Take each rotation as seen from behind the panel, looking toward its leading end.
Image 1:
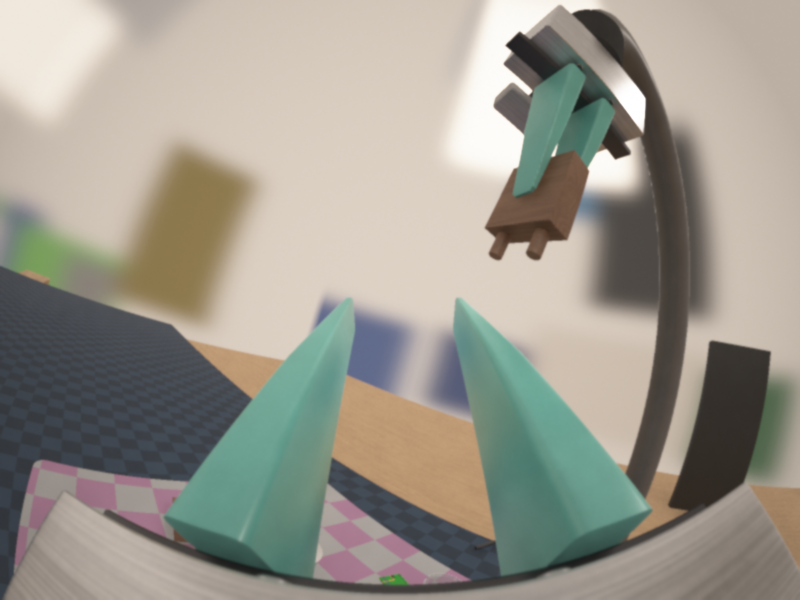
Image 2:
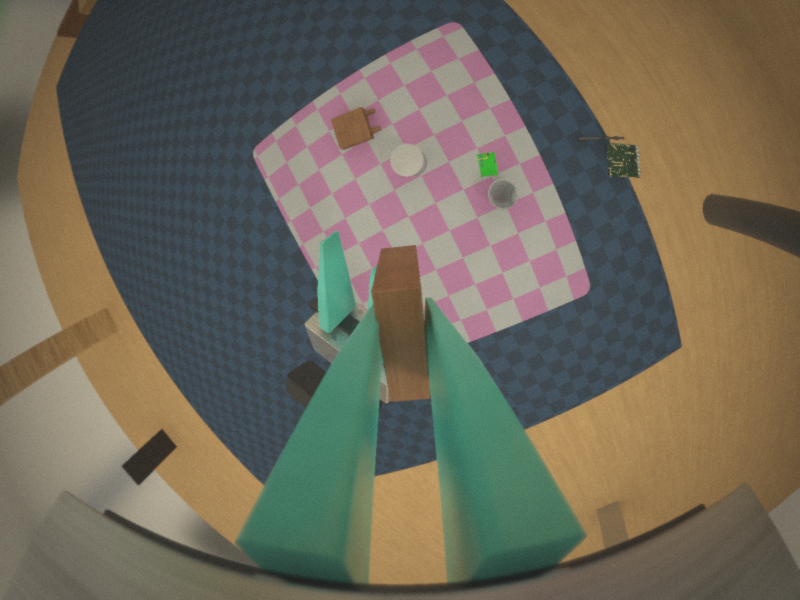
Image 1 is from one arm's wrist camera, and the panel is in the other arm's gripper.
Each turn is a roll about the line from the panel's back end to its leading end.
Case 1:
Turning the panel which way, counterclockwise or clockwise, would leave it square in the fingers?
Clockwise
